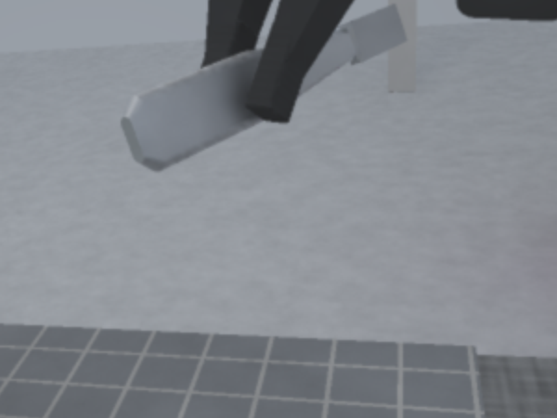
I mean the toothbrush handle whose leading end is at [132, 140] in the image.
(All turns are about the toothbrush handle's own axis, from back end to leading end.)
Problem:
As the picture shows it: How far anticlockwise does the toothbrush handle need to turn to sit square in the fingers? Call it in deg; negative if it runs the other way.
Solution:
-19

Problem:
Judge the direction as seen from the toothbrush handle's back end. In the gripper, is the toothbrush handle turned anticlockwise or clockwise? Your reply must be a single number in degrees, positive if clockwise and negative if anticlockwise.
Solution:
19

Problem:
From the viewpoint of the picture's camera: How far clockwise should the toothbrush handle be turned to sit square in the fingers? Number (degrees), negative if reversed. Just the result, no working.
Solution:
19

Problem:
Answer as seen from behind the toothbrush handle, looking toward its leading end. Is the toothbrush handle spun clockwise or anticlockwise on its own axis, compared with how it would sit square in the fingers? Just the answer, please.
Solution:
Clockwise
